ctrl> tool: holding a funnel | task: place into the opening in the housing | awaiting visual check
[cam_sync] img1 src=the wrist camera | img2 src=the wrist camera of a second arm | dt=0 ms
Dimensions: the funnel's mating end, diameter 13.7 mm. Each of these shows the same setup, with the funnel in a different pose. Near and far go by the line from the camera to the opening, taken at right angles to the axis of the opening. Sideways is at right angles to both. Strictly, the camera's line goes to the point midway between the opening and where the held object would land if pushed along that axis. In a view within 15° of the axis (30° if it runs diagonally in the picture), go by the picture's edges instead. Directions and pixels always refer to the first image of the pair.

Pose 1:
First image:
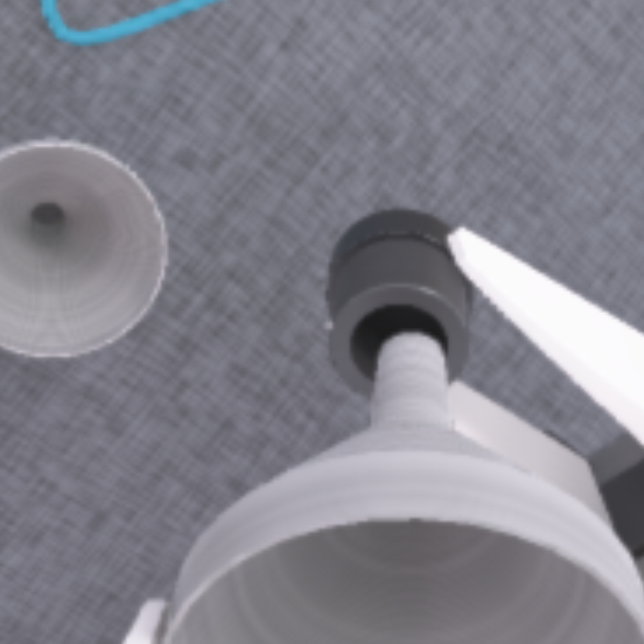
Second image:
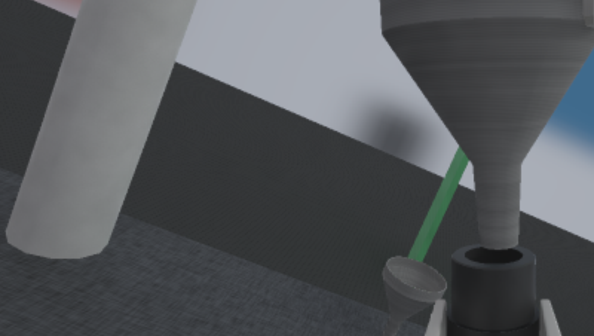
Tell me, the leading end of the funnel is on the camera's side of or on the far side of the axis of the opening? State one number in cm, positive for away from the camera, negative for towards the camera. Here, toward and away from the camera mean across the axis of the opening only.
0.03
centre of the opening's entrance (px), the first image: [399, 346]

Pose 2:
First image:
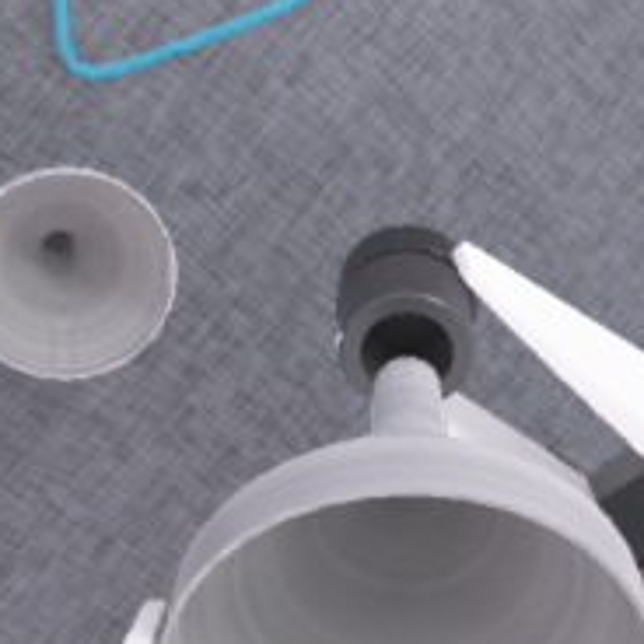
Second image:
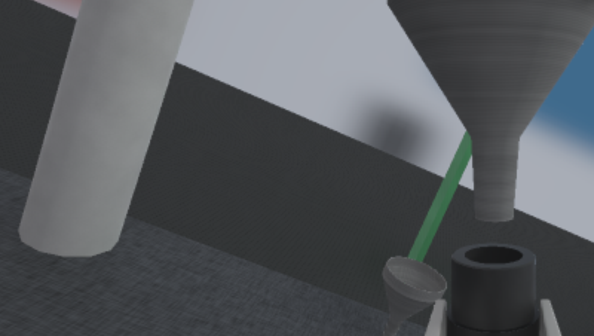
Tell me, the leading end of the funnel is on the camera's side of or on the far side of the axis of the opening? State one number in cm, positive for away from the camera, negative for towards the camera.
0.00
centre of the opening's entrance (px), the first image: [406, 353]

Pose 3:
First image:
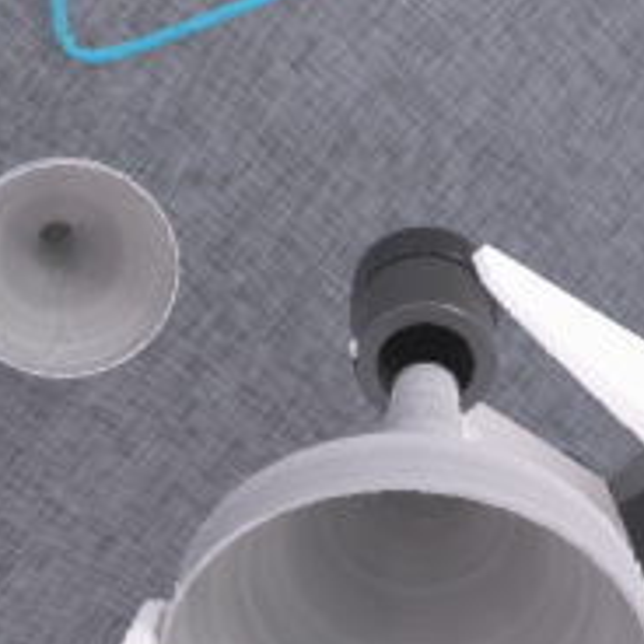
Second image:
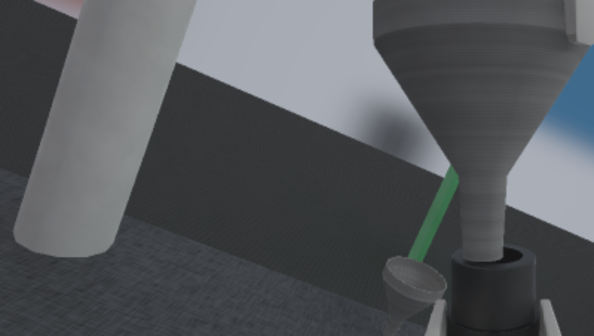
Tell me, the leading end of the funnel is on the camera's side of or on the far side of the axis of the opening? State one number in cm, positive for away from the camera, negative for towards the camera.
0.49
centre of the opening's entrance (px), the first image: [425, 365]

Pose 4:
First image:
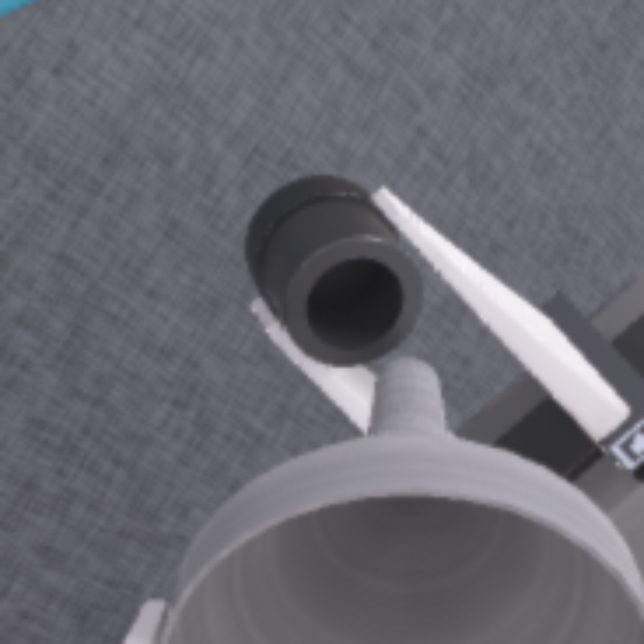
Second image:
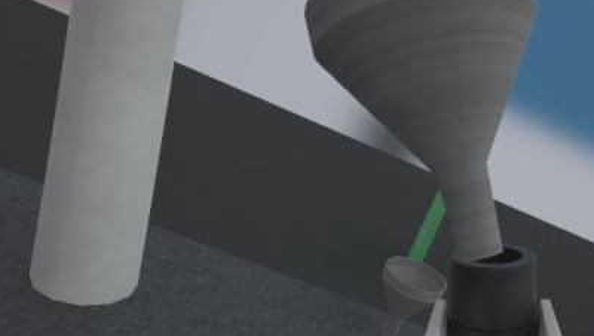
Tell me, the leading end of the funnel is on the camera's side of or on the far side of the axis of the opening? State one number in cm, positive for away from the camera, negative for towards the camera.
1.64
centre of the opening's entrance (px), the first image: [355, 304]
